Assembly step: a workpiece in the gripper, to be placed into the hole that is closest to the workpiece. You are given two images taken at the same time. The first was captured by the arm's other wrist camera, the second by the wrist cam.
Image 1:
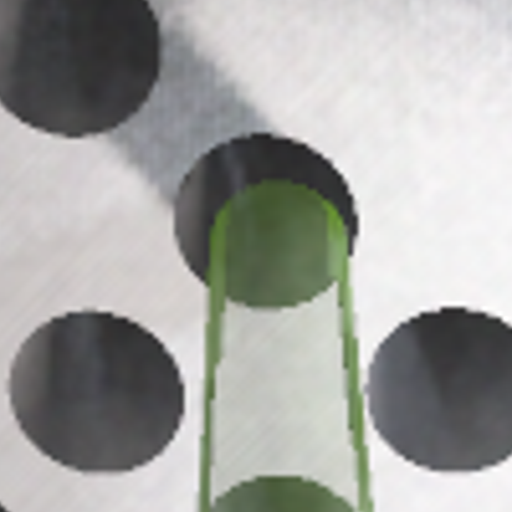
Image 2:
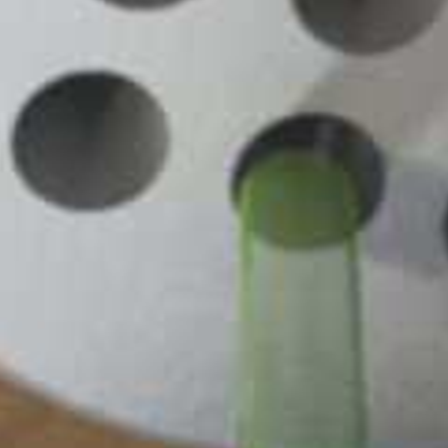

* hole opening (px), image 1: (265, 223)
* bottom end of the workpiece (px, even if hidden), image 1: (278, 238)
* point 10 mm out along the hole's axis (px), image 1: (247, 282)
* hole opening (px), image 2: (308, 182)
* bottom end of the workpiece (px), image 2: (297, 196)
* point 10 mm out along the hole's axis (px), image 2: (327, 250)
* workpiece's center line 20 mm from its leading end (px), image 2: (300, 342)
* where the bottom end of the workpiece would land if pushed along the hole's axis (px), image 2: (294, 185)
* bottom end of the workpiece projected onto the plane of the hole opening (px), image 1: (281, 228)
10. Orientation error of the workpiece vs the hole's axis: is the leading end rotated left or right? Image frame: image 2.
right
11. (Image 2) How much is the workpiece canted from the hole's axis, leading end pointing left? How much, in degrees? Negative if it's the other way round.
-7
